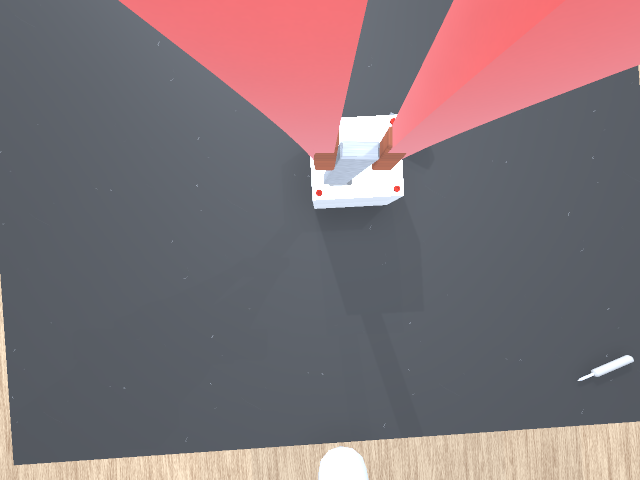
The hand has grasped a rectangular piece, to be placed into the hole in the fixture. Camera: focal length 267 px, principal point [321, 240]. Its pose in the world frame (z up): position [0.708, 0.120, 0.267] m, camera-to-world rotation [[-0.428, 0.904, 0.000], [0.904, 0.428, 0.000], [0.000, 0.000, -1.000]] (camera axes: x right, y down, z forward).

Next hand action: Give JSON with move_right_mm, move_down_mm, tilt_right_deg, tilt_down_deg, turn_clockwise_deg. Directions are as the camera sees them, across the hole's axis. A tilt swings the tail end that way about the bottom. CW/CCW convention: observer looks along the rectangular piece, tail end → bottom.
{"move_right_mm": 4.6, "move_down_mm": -0.3, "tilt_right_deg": -4, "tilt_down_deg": -5, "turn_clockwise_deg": -3}
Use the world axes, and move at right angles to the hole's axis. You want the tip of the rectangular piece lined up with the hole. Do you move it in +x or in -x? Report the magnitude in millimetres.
2 mm -x
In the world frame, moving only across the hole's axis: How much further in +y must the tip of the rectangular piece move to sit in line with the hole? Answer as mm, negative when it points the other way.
4
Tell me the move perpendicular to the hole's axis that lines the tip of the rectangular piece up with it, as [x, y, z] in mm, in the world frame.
[-2.2, 4.1, 0.0]
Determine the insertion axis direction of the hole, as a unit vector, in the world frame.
[0.00, 0.00, -1.00]
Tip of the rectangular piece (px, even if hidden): [334, 179]
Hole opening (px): [340, 179]
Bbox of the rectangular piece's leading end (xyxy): [324, 175, 344, 183]
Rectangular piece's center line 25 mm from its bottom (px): [339, 174]
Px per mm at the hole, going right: 1.3
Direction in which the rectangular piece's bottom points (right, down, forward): [-0.07, -0.09, 0.99]
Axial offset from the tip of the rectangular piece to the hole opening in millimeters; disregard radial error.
Hard to tell when looking along the axis: probably 0 to 10 mm. A look from the side would help.
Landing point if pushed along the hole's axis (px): [334, 179]
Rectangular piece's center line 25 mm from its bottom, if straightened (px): [336, 171]
